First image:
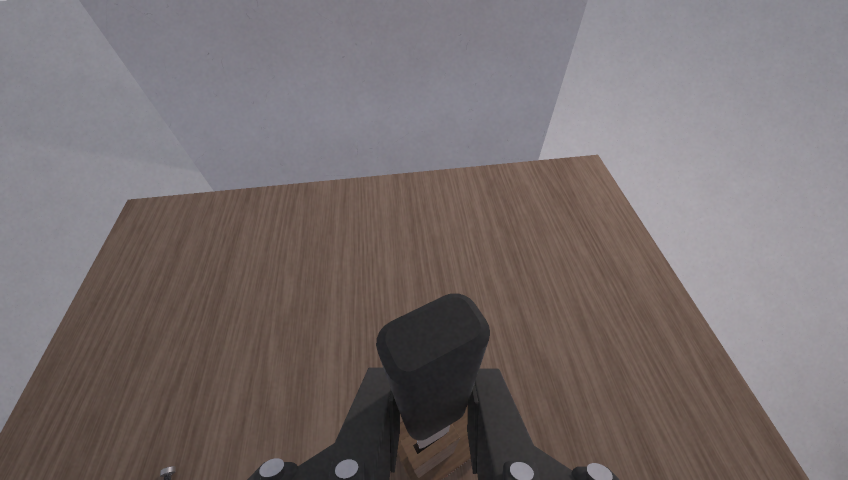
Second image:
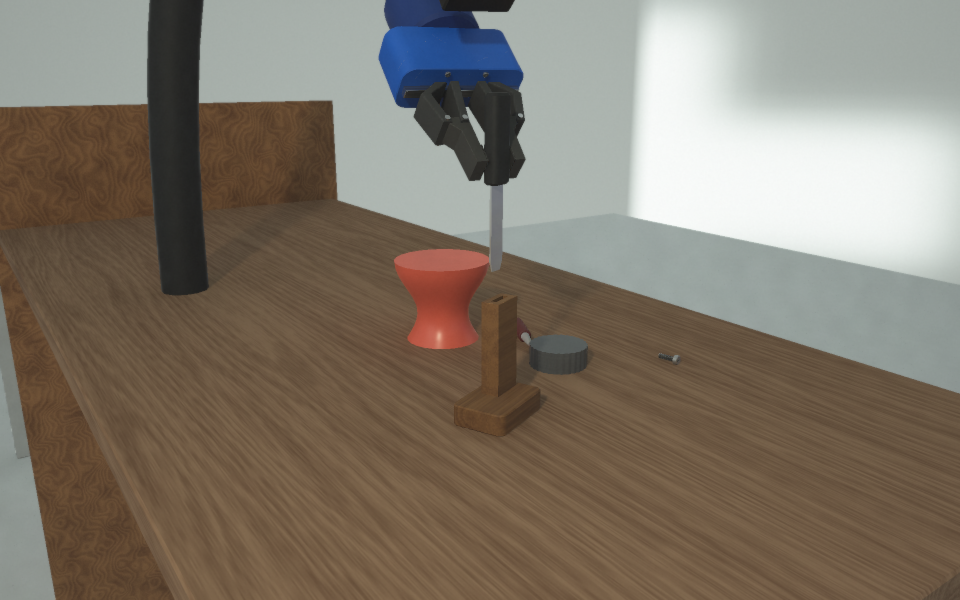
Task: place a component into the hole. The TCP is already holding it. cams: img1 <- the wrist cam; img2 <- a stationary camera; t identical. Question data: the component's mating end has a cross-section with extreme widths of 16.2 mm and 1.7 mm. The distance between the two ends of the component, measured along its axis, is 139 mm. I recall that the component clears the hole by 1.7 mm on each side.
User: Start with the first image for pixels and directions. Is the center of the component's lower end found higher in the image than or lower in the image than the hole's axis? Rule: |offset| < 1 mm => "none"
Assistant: lower

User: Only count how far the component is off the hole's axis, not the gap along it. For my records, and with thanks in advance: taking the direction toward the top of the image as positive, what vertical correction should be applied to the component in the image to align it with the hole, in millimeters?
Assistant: +3.4 mm

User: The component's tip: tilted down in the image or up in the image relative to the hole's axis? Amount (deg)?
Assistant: 0°

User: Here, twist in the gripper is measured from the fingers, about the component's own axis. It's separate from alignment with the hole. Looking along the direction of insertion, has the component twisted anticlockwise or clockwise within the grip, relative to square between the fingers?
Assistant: anticlockwise

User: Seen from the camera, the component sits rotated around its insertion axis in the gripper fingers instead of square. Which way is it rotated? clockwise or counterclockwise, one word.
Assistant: counterclockwise

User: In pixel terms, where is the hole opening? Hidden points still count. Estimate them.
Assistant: [430, 439]

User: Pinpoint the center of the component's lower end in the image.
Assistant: [433, 440]

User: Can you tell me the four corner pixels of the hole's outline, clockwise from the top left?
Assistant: [412, 445], [442, 425], [446, 433], [417, 454]

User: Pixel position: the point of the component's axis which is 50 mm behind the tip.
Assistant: [433, 421]

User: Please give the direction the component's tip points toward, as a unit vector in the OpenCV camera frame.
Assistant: [0.02, 0.61, 0.79]

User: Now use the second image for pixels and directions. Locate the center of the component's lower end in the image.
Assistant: [495, 270]

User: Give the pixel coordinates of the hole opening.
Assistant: [499, 298]

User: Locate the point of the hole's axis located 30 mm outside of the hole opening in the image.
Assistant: [499, 262]

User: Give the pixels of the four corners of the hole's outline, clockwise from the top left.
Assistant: [490, 301], [502, 295], [508, 296], [496, 302]

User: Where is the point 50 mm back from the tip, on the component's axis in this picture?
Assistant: [496, 209]

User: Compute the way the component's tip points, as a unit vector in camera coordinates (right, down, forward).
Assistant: [-0.01, 0.96, 0.28]

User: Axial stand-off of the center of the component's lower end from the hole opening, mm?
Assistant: 23.1 mm

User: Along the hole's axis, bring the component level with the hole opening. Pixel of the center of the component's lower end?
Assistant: [495, 298]

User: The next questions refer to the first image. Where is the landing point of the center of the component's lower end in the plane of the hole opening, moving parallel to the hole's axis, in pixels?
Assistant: [433, 446]
